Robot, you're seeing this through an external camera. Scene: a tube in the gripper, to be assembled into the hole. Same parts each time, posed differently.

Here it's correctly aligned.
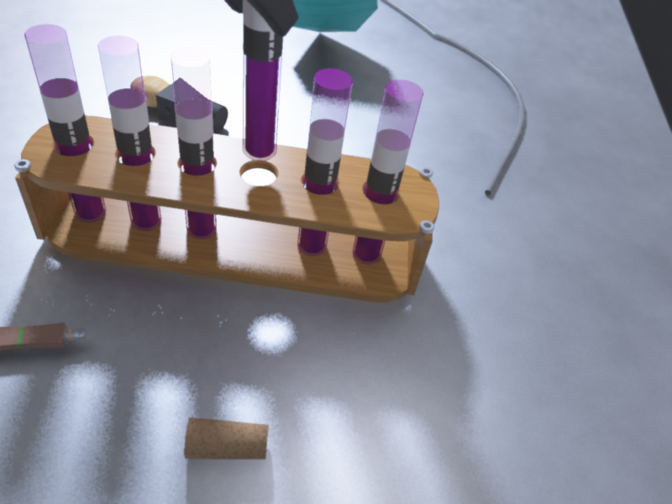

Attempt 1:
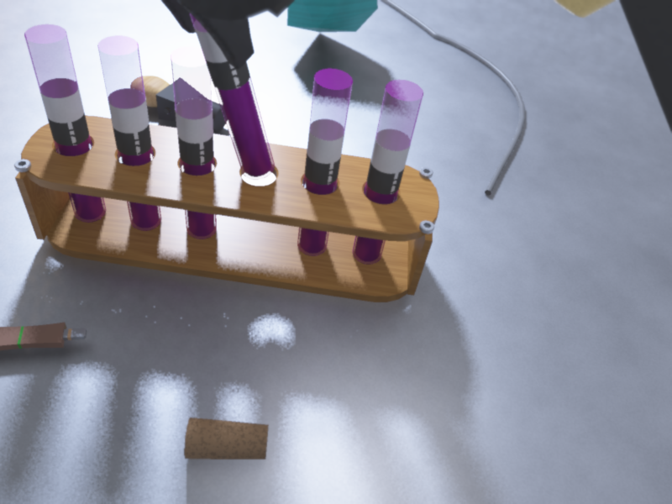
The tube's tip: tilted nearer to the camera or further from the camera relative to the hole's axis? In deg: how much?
1.7° further

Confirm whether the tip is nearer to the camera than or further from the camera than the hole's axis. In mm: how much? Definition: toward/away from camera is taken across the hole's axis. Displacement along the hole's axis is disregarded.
0.3 mm nearer
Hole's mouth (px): (258, 172)
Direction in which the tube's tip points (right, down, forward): [0.12, 0.64, 0.76]

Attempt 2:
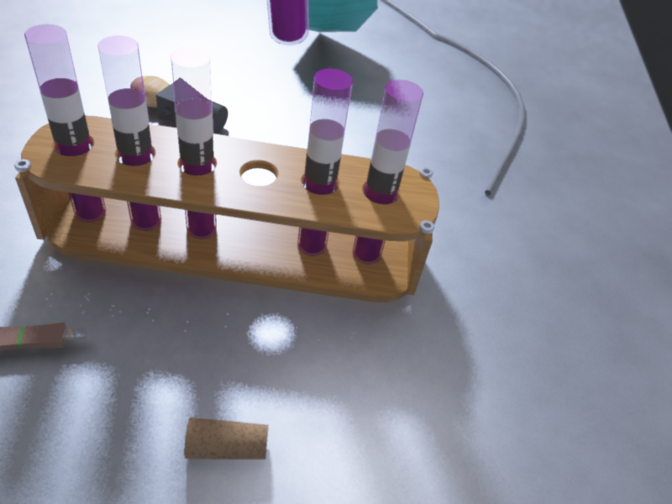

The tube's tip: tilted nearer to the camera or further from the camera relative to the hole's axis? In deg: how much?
6.2° further

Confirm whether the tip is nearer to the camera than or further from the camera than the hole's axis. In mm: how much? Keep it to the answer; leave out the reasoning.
5.3 mm further
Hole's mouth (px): (258, 172)
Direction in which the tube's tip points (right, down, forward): [-0.01, 0.59, 0.81]
